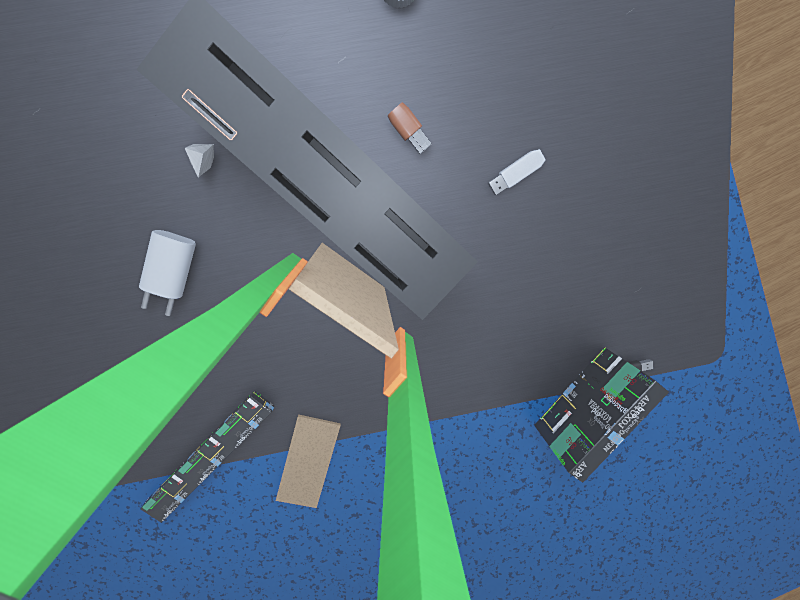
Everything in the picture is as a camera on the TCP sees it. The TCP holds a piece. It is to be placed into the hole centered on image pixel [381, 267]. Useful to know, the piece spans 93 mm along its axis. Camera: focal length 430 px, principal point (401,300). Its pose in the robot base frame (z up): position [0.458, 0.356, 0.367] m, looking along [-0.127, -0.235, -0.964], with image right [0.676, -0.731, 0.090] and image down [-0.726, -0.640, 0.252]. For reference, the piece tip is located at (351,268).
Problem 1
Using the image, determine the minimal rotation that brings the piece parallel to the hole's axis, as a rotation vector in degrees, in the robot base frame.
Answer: [0, 0, 0]
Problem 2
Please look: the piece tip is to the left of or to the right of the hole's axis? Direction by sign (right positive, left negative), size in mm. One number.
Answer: -17.4
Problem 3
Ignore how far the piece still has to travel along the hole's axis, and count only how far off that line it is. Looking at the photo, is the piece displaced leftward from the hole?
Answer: Yes
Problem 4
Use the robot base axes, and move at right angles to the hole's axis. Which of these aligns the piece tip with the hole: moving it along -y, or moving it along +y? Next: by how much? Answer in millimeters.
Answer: -y, 17.5 mm
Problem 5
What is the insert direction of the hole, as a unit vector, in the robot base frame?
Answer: [0.00, 0.00, -1.00]
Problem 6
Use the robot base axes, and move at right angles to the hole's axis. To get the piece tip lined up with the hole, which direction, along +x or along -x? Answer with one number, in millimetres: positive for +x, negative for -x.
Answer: 6.7
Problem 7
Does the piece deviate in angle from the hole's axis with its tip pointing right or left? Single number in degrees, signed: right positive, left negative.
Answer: 0
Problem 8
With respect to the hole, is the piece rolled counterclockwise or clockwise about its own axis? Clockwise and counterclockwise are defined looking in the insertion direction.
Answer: Counterclockwise
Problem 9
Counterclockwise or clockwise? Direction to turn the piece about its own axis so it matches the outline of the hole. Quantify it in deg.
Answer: Clockwise, 5°
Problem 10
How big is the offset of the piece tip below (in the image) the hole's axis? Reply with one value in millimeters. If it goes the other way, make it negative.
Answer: -7.0
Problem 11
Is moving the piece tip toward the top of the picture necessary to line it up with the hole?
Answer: No
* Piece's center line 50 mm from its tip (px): (349,289)
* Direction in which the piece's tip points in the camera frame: [-0.09, -0.25, 0.96]
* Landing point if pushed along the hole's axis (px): (353,256)
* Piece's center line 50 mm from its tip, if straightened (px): (349,289)
